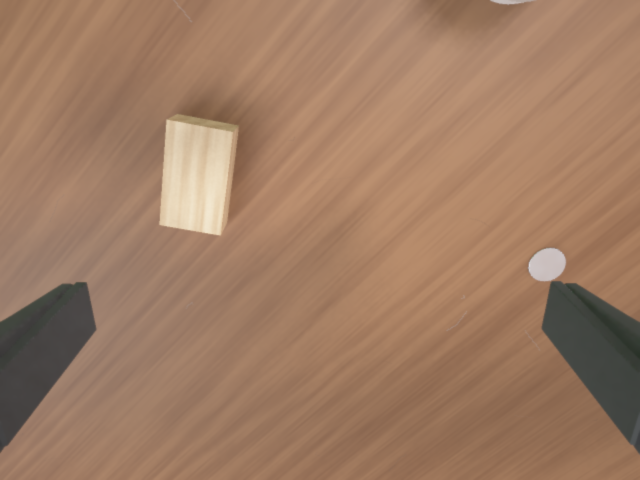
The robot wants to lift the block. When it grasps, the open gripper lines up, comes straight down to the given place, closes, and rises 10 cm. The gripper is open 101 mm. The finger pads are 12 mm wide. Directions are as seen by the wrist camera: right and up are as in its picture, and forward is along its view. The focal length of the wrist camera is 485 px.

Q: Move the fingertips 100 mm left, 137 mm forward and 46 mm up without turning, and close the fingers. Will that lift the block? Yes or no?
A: No
